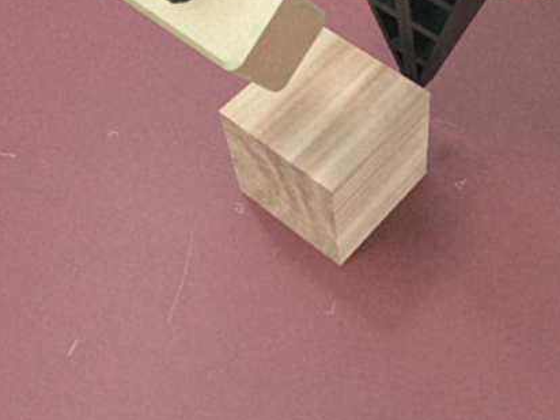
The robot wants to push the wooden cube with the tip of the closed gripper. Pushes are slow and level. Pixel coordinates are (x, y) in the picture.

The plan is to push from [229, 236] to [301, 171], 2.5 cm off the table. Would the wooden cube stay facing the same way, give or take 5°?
Yes.
